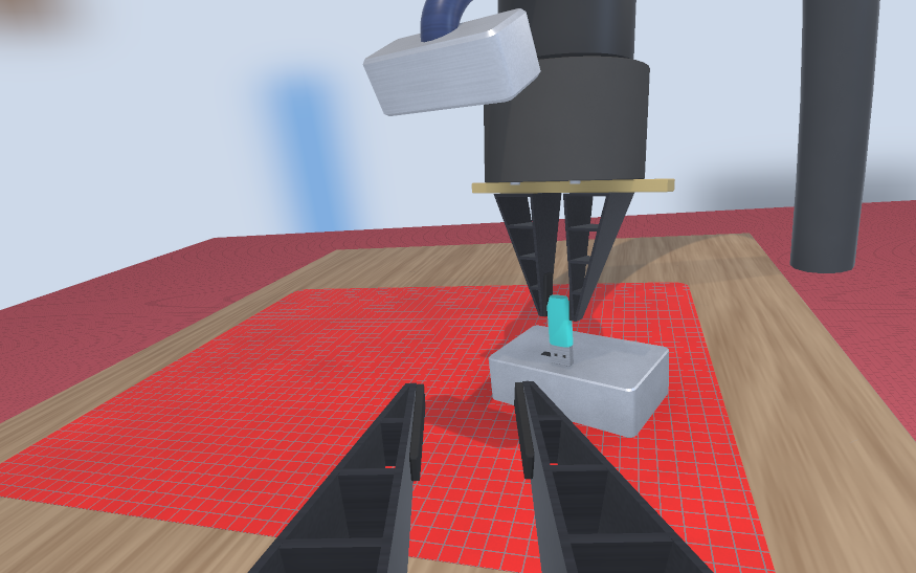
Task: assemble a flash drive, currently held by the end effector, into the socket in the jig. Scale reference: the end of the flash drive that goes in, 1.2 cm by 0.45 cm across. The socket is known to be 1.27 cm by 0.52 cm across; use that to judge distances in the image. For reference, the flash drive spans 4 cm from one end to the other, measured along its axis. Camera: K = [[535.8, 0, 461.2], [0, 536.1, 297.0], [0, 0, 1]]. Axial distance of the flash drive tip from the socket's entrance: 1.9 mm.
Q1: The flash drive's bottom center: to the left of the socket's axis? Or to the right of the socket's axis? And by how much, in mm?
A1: right, 5.9 mm
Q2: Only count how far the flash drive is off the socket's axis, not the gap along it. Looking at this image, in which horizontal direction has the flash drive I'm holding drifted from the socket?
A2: To the right.
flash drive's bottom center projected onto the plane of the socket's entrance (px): (562, 366)
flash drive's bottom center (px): (562, 363)
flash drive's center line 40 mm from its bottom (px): (558, 297)
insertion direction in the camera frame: [0.11, 0.94, 0.32]
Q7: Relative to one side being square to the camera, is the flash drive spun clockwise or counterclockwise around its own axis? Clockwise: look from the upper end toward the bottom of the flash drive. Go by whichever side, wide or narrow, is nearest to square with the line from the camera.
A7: clockwise
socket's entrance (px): (551, 354)
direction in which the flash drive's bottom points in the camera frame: [0.11, 0.94, 0.32]
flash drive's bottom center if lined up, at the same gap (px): (551, 351)
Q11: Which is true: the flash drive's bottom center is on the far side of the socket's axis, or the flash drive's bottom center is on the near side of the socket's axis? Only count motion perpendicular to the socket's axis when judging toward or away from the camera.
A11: near side
